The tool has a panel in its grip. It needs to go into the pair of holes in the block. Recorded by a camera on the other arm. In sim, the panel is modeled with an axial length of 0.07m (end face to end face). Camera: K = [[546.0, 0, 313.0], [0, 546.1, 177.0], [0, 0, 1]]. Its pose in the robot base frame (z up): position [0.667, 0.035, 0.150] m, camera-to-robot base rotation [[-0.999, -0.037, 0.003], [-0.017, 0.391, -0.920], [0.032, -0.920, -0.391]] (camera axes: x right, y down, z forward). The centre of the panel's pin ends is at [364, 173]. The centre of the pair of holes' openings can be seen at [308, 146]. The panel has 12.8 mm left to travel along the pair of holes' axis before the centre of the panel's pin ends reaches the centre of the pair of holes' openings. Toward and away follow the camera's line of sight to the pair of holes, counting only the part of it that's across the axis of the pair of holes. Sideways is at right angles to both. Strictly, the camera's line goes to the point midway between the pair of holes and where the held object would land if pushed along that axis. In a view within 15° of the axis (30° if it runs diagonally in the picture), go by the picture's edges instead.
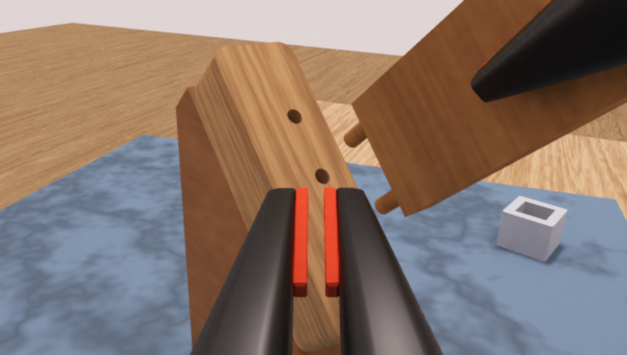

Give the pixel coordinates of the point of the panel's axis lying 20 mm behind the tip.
[416, 137]
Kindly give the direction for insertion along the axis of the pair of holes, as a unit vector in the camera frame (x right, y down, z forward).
[-0.49, 0.39, 0.78]
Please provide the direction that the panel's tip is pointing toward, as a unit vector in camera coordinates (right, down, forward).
[-0.49, 0.39, 0.78]
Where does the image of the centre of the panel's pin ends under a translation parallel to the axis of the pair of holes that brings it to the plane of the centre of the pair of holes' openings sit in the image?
[337, 193]
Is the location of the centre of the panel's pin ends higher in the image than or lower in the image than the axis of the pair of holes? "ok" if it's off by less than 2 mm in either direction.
lower
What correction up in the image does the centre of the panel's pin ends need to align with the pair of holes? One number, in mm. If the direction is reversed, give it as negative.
+14.6
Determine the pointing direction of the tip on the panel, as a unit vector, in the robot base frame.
[0.47, -0.56, -0.68]
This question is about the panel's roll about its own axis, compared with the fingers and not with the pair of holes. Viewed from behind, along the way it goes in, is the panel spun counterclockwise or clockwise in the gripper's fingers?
clockwise
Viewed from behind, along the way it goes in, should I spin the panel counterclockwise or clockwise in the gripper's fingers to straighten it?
counterclockwise
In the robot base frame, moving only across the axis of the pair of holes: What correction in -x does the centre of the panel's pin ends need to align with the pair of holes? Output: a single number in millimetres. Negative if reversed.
-8.2
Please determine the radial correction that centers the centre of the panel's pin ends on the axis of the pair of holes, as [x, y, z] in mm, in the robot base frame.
[8.2, -6.1, 10.7]
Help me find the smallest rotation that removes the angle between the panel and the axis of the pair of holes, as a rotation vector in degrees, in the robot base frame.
[0, 0, 0]
